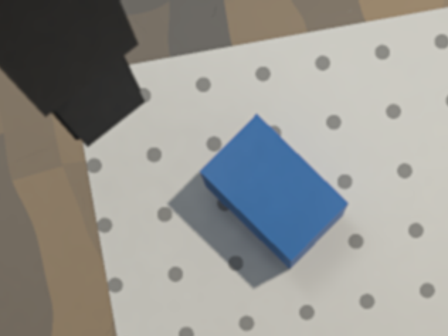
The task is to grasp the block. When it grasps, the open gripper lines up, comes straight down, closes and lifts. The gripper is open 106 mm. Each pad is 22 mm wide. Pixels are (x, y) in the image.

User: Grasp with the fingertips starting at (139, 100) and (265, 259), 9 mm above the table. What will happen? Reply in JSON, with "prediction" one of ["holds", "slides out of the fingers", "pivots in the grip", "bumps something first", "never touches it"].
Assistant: {"prediction": "bumps something first"}
